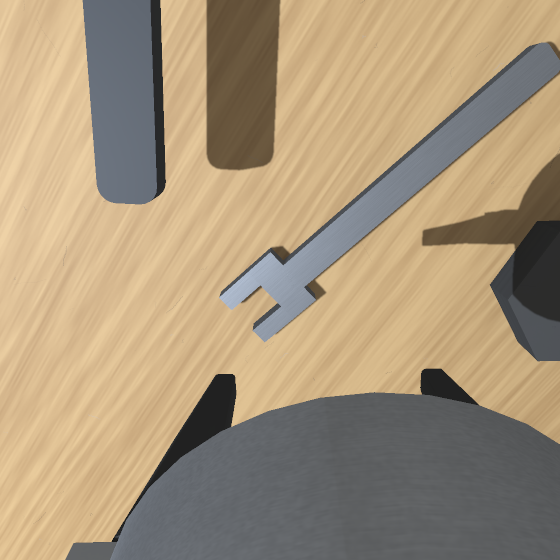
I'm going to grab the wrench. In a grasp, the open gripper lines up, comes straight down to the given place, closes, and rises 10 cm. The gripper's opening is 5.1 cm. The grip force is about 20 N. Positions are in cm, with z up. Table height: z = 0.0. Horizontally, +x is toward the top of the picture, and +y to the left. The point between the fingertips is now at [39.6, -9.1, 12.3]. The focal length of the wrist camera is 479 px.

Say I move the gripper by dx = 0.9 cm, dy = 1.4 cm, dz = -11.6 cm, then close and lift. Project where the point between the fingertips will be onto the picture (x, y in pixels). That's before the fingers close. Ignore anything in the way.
[279, 243]

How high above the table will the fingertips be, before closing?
0.7 cm

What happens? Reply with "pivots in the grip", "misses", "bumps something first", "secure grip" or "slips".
bumps something first
